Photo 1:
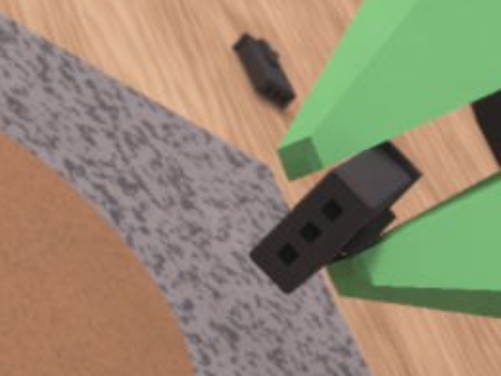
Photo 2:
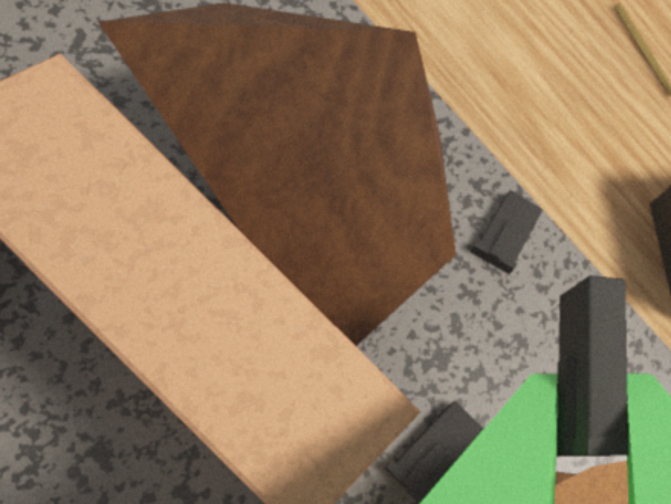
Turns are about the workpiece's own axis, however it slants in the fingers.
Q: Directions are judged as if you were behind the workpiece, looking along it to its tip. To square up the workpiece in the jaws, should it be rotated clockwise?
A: No
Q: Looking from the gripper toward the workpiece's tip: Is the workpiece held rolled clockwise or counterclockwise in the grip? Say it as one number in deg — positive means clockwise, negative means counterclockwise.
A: 22
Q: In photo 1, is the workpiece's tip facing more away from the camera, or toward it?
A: Toward
